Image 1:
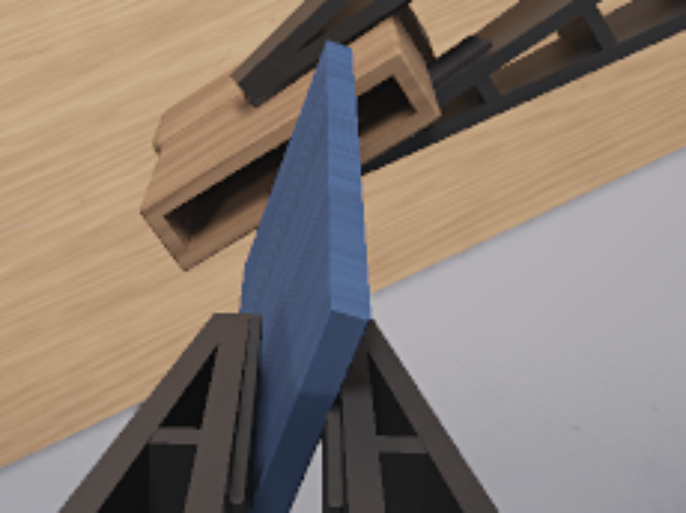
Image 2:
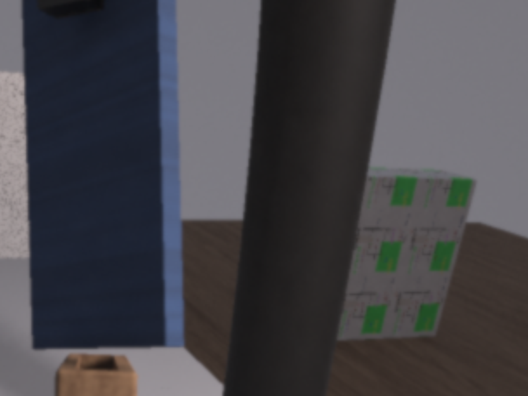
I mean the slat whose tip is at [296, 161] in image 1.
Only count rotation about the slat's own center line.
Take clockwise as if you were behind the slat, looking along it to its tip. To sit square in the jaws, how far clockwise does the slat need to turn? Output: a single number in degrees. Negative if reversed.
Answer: -17
